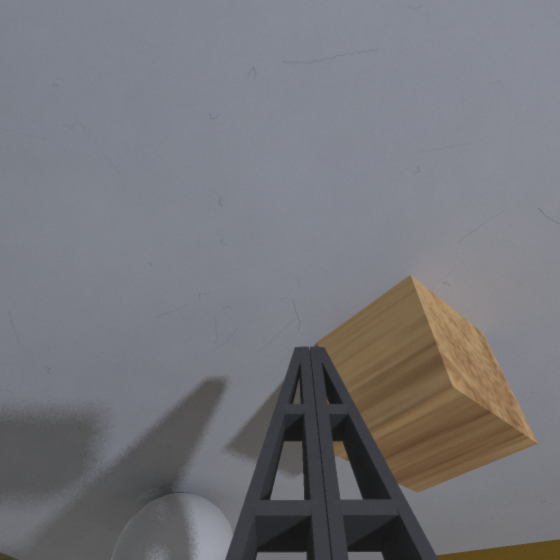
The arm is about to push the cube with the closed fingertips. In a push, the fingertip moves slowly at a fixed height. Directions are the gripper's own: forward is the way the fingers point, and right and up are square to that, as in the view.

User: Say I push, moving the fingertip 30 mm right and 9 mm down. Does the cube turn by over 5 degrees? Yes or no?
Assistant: Yes
